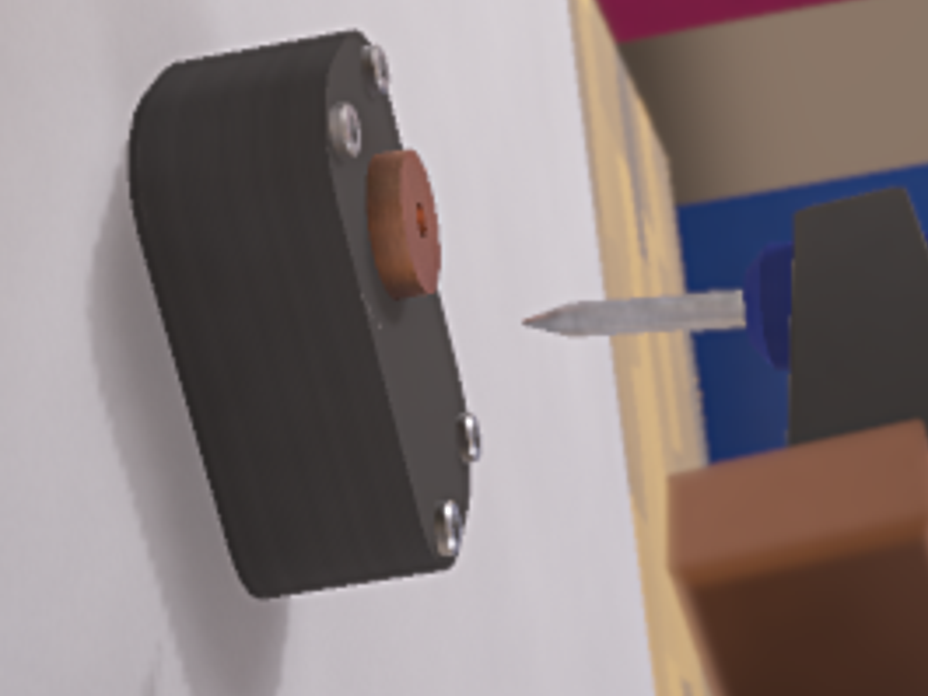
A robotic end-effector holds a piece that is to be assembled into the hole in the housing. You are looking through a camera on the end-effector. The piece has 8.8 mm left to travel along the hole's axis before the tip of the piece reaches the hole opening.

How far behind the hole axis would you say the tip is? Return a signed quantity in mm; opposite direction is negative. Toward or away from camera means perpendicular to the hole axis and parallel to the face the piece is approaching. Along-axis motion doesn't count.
-2
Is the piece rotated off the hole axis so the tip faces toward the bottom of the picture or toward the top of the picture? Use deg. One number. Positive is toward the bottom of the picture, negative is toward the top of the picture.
-5
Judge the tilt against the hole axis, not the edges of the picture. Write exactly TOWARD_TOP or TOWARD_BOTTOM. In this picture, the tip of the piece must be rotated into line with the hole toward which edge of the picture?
TOWARD_BOTTOM
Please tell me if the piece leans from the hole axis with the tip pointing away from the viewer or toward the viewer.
away
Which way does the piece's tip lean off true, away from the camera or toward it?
Away
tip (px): [522, 323]
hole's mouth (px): [421, 220]
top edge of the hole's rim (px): [418, 202]
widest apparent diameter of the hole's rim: 37 px
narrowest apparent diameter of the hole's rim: 9 px
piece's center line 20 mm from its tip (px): [727, 309]
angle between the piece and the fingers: 79°
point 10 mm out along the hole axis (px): [520, 203]
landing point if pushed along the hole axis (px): [432, 338]
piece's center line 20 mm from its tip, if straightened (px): [729, 287]
